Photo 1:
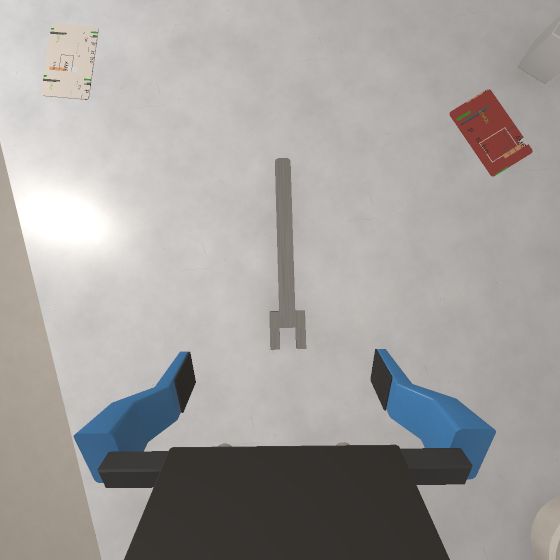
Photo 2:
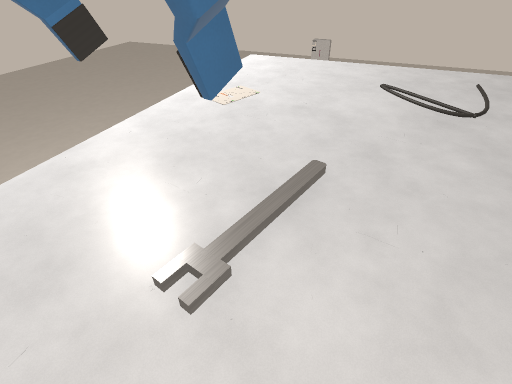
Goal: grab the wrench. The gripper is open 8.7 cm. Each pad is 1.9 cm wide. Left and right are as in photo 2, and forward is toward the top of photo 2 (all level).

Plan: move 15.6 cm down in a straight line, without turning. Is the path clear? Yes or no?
No
